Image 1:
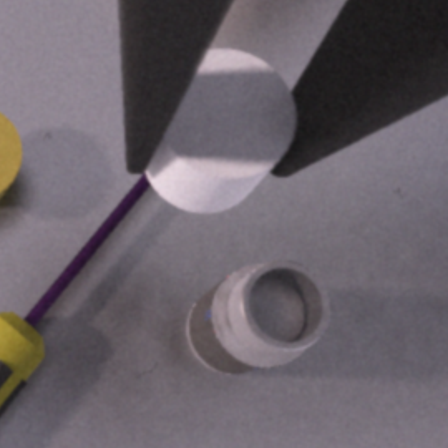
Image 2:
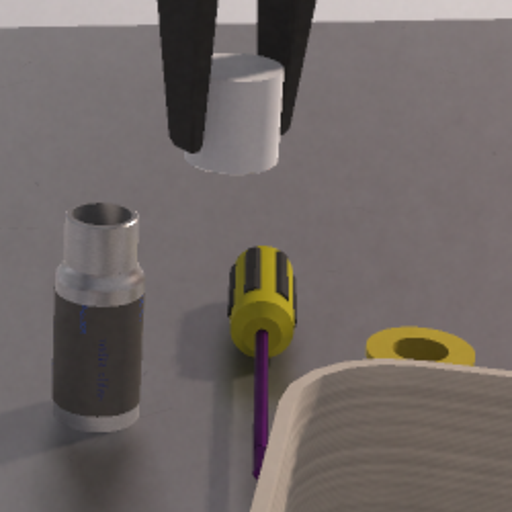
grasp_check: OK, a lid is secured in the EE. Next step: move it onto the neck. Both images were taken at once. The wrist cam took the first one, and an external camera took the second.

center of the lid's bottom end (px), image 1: (201, 156)
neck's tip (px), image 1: (285, 304)
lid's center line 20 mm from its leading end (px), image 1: (225, 114)
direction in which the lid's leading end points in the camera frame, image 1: [-0.01, 0.32, 0.95]
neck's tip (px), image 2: (102, 214)
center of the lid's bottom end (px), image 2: (230, 158)
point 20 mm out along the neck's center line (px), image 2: (104, 130)
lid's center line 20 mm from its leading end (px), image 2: (235, 71)
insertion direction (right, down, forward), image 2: [-0.01, 0.93, 0.36]
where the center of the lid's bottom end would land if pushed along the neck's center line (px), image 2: (226, 232)
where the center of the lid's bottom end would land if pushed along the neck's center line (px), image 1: (185, 184)
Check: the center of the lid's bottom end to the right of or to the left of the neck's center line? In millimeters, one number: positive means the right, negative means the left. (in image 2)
27.8
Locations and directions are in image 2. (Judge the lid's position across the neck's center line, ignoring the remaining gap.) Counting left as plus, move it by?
27.8 mm
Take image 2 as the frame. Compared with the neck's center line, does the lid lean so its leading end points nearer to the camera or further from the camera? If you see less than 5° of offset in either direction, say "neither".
neither
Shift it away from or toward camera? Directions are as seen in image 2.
Away
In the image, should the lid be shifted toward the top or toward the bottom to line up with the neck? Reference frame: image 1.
Toward the bottom
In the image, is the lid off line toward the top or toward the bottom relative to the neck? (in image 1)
Toward the top
